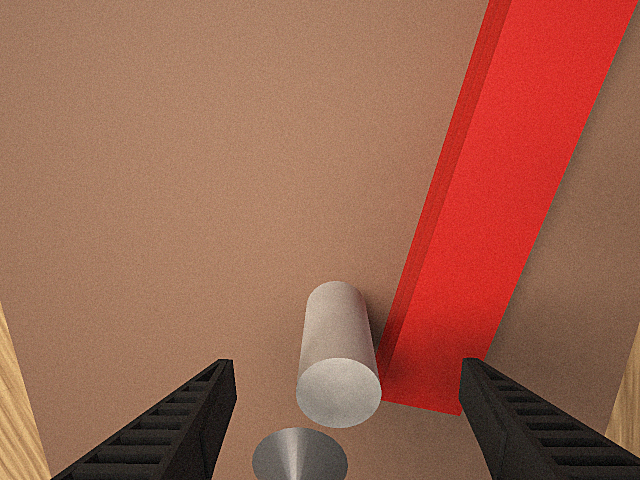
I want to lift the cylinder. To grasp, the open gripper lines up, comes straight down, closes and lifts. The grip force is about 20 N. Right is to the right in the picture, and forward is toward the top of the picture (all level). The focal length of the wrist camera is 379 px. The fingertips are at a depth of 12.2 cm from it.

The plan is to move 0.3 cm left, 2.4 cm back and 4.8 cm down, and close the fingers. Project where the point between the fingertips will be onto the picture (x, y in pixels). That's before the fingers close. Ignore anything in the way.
(334, 353)

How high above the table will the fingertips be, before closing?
4.2 cm

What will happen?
It's held firmly, and lifts cleanly.

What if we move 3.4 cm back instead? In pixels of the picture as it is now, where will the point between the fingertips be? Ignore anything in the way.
(344, 459)

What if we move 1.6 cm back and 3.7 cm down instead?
(342, 351)

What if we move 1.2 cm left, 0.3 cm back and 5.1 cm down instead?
(316, 309)

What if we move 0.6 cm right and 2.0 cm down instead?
(361, 343)
